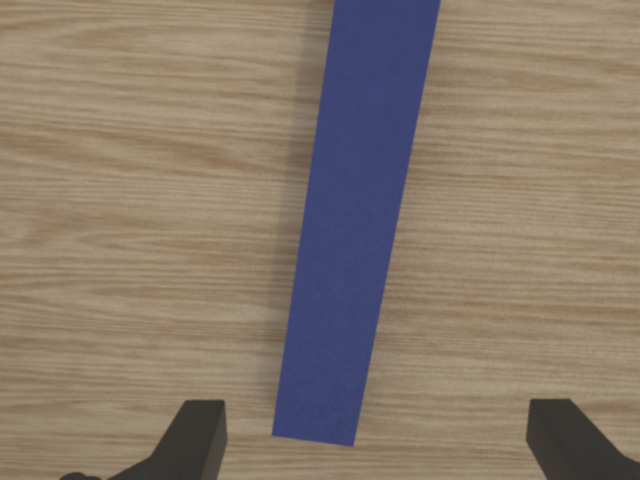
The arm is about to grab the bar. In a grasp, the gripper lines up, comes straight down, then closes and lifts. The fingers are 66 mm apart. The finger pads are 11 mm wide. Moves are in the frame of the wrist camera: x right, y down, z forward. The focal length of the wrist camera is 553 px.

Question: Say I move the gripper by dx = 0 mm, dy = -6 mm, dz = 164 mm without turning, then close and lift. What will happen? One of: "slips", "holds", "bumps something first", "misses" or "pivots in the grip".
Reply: holds

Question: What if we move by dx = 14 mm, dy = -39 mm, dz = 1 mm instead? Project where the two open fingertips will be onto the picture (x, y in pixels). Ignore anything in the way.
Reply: [289, 245] and [589, 243]

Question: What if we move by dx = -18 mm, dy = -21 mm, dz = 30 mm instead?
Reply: [179, 310] and [420, 309]
